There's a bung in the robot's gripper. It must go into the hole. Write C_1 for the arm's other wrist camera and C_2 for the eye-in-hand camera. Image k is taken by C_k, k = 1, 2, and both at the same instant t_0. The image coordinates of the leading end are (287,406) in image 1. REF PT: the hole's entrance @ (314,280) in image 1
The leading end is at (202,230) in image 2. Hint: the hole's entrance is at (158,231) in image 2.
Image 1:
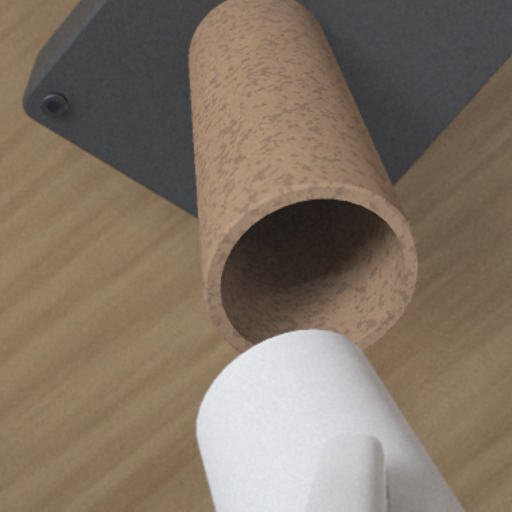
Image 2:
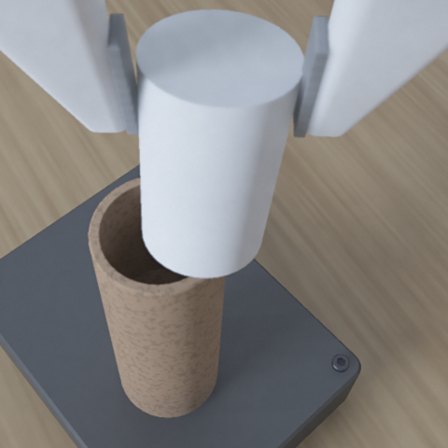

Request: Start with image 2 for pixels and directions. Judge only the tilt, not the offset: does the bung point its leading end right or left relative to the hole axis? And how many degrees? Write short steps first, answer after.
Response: Leading end at (202,230)
30 mm back along its center line: (216,95)
If it were straight, that would be at (204,121)
The difference has a component of 13.2 px right
At about 6.89 px/mm, that's 13.2 / 6.89 = 1.9 mm
Its back end leans asin(1.9 / 30) = 4° that way, so its leading end points left
Final answer: left, 4 degrees
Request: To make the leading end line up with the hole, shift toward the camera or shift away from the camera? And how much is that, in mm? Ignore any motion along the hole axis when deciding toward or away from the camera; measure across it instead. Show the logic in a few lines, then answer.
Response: Image 2: leading end at (202,230), hole at (158,231)
Image 1: leading end at (287,406), hole at (314,280)
Let g be the gap along the axis, d the offset away from image 2's camera, and s the offset to the right in image 2
s ≈ 8.2 mm
In image 2 it looks -0.4 mm out along the axis: 0.52 g + 0.86 d - 0.05 s = -0.4
In image 1 it looks -6.6 mm across the axis (right is positive): 1.0 d - 0.02 s = -6.6
Solving: g = 10.7 mm, d = -6.4 mm
Final answer: away, 6.4 mm
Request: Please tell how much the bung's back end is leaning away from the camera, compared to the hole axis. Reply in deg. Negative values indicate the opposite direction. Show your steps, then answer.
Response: If it were straight, the bung would be seen about 31° from end-on
It's seen about 42° from end-on
Its back end leans 42 - 31 = 11° away from the camera, so its leading end points toward the camera
Final answer: +11
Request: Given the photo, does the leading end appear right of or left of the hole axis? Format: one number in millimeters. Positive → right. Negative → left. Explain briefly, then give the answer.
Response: Leading end at (202,230), hole at (158,231)
Gap along the axis ≈ 10.7 mm
Pushed straight in, it lands at (201,259)
Its miss has a component of 42.7 px right
Scale that way ≈ 5.22 px/mm
Offset = 42.7 / 5.22 = 8.2 mm
Final answer: +8.2
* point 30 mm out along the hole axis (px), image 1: (361,466)
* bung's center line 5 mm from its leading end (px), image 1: (301,437)
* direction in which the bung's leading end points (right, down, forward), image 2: [-0.05, 0.71, 0.71]
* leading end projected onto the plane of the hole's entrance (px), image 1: (277,346)
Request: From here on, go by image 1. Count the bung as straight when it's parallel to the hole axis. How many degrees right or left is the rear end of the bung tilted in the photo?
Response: 10° right.
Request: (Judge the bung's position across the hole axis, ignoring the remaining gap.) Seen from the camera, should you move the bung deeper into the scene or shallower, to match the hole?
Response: Shallower
